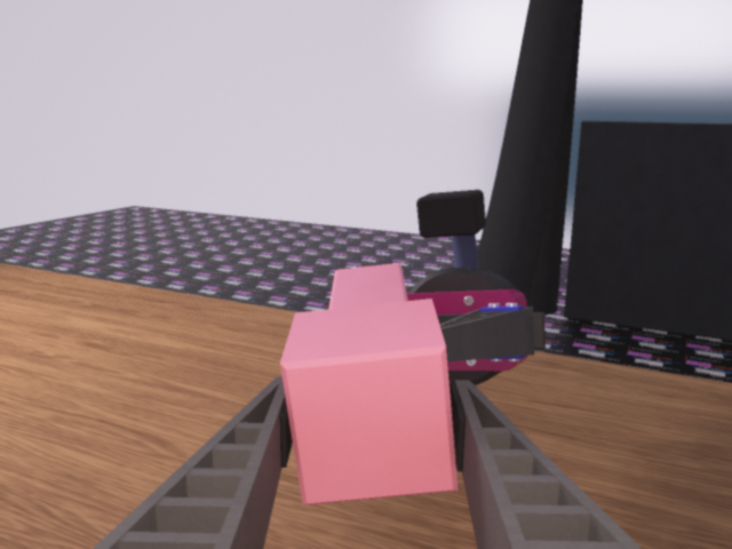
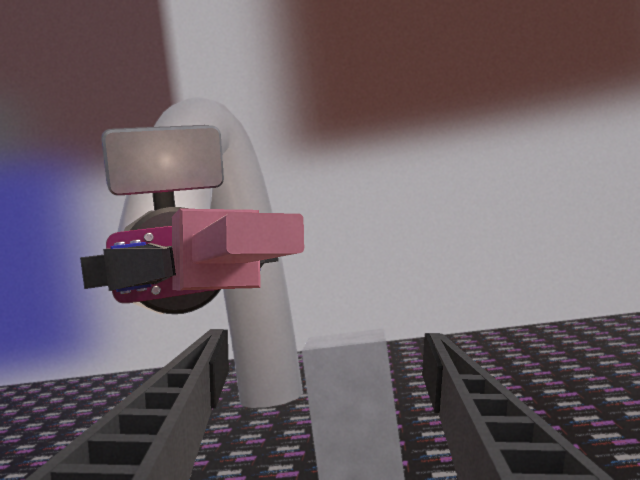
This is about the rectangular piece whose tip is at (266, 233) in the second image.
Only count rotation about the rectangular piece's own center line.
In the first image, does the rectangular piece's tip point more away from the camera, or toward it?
away

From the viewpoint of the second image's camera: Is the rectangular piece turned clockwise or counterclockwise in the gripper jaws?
clockwise
